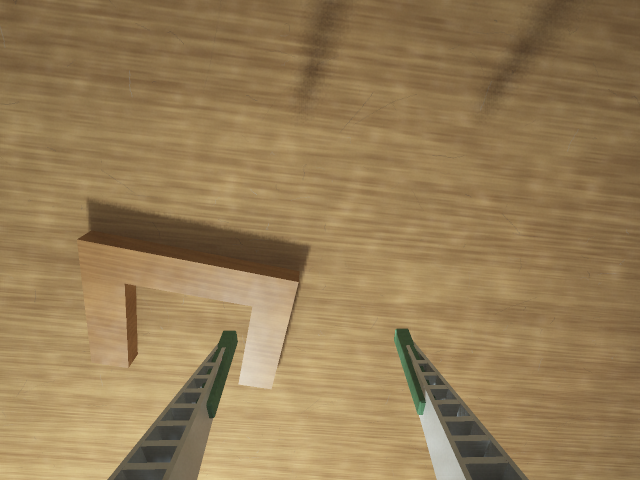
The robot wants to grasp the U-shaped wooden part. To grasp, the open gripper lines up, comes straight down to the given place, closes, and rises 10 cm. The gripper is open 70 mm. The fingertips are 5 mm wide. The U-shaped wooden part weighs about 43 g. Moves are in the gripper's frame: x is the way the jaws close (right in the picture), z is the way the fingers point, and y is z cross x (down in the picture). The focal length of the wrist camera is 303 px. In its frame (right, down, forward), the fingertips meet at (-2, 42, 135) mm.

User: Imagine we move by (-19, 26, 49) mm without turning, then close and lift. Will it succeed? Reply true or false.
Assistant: true

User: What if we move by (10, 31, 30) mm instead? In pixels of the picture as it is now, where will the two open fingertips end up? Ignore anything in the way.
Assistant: (273, 339) and (394, 337)

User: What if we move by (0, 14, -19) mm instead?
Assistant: (230, 396) and (401, 393)

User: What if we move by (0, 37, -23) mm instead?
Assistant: (235, 439) and (397, 436)

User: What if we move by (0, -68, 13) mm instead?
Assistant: (223, 176) and (405, 175)

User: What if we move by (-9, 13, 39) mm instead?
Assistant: (239, 304) and (359, 303)

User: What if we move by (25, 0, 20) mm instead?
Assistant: (296, 306) and (434, 305)
